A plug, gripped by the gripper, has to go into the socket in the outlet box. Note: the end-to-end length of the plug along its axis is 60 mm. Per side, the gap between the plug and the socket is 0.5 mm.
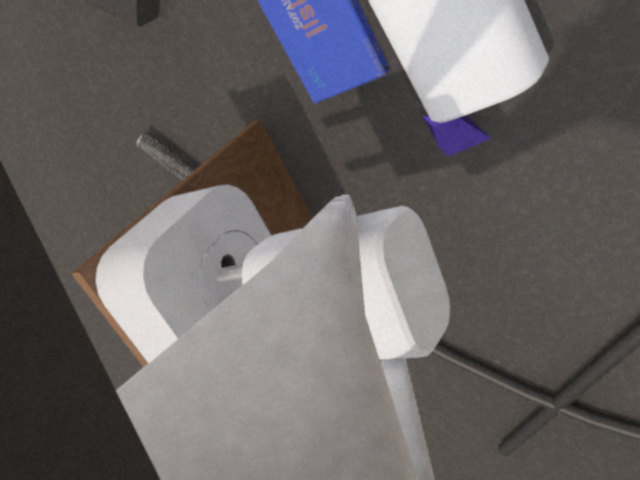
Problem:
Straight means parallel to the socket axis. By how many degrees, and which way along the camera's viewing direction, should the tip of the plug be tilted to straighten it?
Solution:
2° away from the camera
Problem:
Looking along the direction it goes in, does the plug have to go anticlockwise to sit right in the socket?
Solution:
Yes
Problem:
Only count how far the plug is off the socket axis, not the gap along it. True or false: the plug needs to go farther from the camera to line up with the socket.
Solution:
True
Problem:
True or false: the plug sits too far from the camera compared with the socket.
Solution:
False
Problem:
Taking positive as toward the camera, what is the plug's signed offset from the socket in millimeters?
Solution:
+9.8 mm
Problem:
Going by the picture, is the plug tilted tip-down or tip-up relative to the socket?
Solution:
tip-down
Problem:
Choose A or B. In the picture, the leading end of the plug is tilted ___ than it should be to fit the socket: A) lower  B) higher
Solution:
A
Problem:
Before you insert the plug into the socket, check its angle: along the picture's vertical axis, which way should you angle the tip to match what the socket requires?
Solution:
Up
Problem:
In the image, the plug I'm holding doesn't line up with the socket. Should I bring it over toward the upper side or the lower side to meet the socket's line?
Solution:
upper
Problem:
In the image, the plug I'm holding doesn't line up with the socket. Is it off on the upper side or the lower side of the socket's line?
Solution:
lower
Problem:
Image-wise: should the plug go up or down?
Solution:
Up
